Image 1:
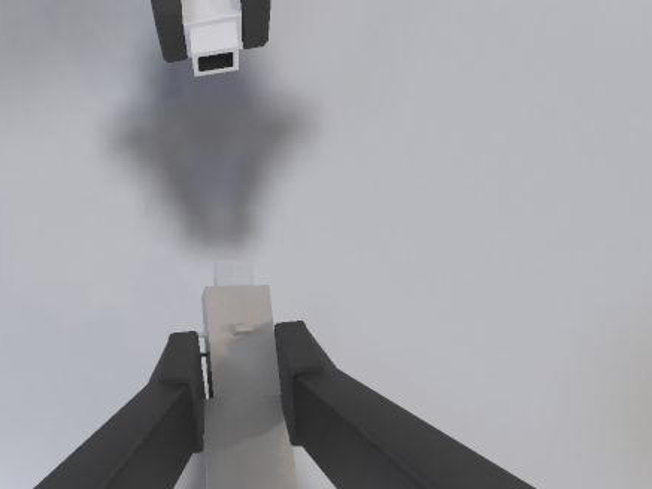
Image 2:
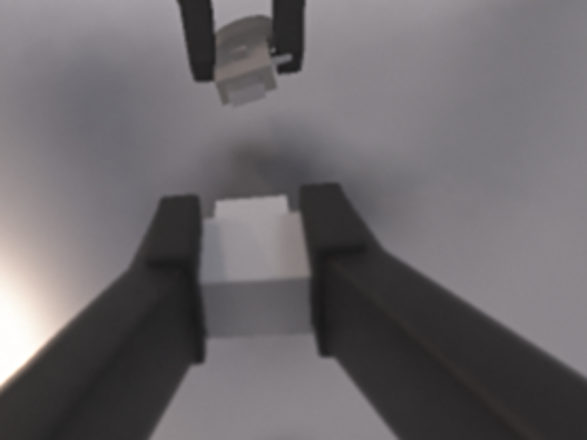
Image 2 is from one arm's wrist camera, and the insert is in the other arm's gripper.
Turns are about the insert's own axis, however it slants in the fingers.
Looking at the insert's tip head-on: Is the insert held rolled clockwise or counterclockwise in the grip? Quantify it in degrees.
Counterclockwise, 13 deg
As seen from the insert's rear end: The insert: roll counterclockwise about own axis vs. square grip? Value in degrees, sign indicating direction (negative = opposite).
-13
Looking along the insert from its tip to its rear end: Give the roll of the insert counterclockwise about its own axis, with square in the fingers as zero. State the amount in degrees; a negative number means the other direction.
13
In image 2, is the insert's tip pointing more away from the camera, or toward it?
Toward
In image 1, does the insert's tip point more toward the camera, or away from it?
Away
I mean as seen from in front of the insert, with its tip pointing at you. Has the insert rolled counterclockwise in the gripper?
Yes
